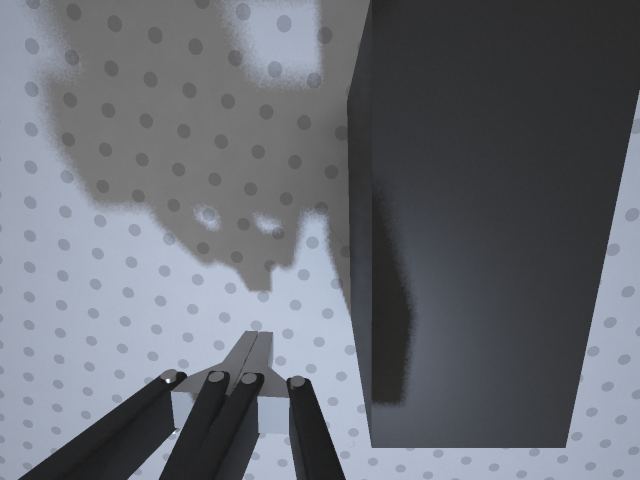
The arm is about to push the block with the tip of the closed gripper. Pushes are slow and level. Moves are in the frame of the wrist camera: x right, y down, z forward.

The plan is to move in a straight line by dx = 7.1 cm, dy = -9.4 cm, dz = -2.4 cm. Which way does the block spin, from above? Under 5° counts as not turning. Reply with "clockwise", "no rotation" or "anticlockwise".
clockwise

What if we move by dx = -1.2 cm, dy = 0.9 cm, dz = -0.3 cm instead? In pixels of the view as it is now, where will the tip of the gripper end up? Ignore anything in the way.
[229, 370]

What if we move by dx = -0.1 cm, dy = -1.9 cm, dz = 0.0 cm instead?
[258, 302]

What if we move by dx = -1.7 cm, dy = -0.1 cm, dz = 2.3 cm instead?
[236, 325]
